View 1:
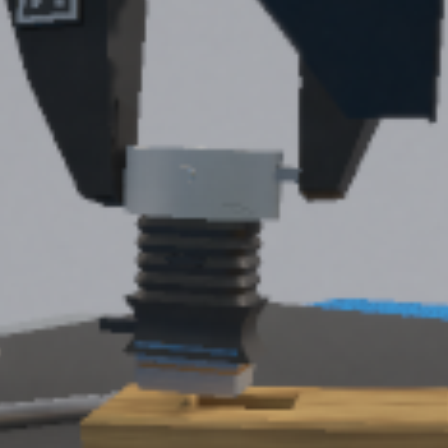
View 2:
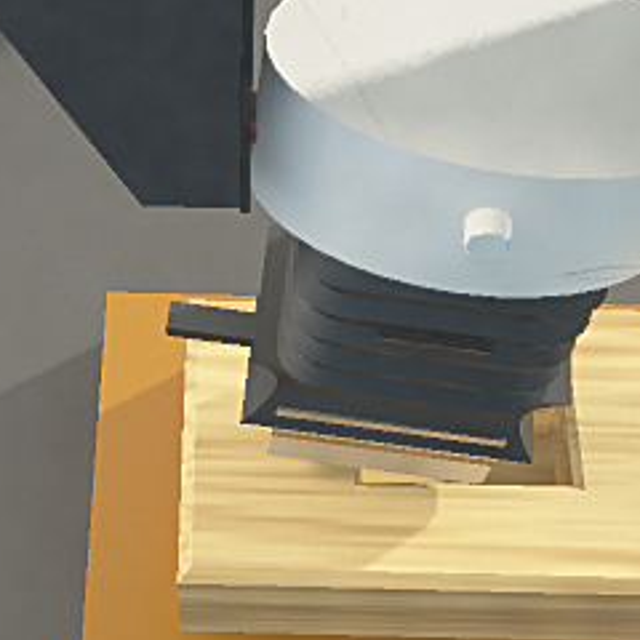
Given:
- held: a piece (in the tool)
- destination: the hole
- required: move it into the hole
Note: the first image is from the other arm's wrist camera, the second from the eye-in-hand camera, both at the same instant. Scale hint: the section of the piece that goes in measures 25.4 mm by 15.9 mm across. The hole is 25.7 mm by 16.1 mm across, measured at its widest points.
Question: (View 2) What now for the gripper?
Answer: Tilt the piece's top 3.1° left, pivoting on its leading end. Twist it 5.7° counterclockwise, as seen from its top. Shift the piece 10 mm right and 4 mm away from the camera. Then push it straight in.
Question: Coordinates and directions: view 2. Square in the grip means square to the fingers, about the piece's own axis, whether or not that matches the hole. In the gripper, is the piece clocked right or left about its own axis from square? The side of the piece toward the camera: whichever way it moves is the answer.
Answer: left
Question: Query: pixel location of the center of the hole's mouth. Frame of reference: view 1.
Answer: [240, 400]
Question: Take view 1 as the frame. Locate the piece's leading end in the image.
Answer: [195, 387]
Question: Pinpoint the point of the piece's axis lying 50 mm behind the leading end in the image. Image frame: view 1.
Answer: [201, 184]
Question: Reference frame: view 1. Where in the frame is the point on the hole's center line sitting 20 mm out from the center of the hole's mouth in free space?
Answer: [239, 320]
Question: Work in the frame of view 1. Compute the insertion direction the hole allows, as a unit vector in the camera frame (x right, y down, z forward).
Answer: [0.00, 0.99, 0.15]
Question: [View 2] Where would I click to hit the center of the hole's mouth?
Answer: [465, 422]
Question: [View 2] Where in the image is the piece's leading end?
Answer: [377, 414]
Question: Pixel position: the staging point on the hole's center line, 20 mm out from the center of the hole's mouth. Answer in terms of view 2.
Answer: [499, 334]
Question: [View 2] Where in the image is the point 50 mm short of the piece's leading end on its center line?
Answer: [482, 138]
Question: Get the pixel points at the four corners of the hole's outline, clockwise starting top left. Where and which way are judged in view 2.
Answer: [358, 363], [562, 368], [576, 483], [362, 478]
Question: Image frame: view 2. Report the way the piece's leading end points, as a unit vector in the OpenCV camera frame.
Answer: [-0.06, 0.44, 0.89]
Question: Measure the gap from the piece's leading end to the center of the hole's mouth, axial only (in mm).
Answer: 3 mm
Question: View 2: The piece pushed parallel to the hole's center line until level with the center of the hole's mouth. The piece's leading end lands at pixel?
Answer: [373, 426]
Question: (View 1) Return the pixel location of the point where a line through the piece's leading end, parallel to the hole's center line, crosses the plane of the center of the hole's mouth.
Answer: [195, 399]
